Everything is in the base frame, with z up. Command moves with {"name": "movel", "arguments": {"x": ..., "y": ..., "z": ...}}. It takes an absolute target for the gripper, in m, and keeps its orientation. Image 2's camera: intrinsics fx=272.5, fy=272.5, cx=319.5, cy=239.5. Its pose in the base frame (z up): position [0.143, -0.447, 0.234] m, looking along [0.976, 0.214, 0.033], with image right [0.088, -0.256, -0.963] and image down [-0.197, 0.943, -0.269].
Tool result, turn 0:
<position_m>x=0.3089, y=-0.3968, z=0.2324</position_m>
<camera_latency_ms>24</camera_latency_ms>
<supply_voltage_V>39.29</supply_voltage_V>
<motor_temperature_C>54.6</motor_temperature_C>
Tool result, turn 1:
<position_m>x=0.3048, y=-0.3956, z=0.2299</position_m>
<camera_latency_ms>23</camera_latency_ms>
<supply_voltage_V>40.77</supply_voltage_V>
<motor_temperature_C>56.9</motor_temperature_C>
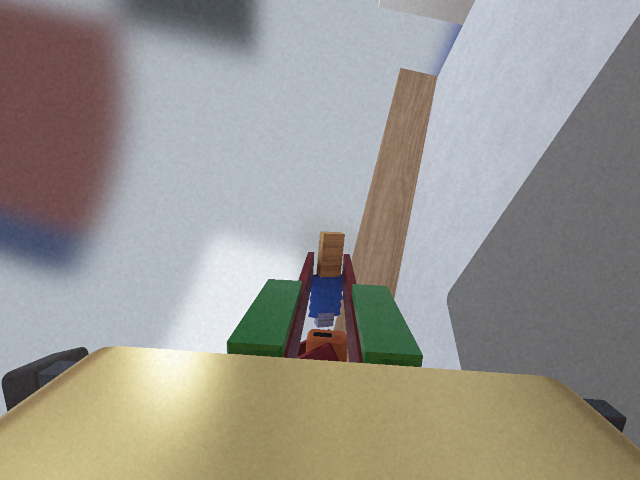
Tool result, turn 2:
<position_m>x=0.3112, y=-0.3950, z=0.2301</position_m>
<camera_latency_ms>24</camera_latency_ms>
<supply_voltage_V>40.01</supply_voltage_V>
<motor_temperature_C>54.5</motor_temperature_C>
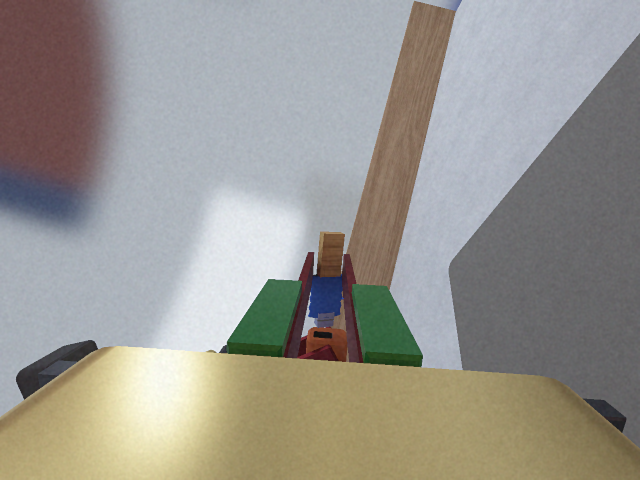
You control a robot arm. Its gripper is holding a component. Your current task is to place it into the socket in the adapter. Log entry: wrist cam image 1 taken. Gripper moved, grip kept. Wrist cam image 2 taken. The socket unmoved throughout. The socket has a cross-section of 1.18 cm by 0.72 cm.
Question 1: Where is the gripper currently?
x=0.3112, y=-0.3950, z=0.2301
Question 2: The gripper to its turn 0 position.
{"name": "movel", "arguments": {"x": 0.3089, "y": -0.3968, "z": 0.2324}}
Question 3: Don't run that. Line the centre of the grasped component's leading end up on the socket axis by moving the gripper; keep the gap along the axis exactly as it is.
{"name": "movel", "arguments": {"x": 0.3078, "y": -0.3950, "z": 0.2299}}
